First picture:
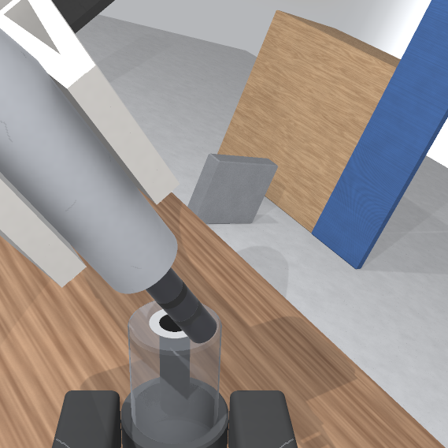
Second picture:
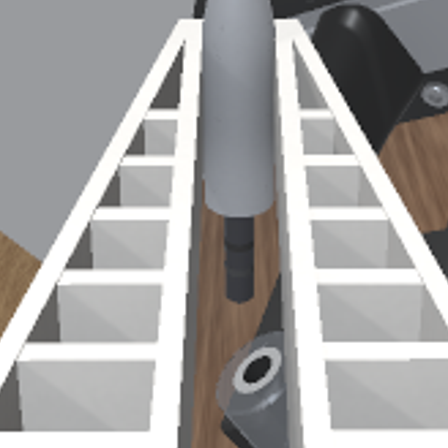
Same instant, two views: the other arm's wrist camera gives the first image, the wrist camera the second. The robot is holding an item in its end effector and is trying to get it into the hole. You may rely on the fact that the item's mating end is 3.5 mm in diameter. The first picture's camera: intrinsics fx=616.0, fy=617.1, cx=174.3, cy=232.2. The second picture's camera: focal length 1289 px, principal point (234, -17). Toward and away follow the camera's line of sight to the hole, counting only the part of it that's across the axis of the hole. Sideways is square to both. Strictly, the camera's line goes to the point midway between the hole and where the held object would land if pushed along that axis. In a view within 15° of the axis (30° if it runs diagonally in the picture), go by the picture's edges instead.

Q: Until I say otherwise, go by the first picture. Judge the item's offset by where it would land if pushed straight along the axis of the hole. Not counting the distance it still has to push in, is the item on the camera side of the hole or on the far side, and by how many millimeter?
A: On the camera side, 7.5 mm.
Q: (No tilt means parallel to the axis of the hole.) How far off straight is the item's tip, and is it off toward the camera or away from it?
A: 18°, away from the camera
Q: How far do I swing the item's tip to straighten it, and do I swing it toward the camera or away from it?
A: 18°, toward the camera
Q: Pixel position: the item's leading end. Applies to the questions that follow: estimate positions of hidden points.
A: (204, 332)
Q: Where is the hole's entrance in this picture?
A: (174, 322)
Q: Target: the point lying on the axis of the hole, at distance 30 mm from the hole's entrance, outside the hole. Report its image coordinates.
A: (174, 88)
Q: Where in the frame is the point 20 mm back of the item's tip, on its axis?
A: (108, 221)
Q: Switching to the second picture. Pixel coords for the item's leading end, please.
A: (239, 297)
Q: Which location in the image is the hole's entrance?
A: (257, 369)
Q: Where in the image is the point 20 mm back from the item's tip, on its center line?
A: (239, 153)
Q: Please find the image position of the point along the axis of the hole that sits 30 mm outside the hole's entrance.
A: (104, 186)
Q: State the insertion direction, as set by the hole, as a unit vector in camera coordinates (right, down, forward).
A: [0.55, 0.76, 0.35]
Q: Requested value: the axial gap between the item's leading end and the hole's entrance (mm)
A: 4.3 mm
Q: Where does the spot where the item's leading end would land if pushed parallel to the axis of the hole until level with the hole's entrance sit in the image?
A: (259, 321)
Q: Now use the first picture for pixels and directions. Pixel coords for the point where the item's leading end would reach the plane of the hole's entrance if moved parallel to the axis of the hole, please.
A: (204, 361)
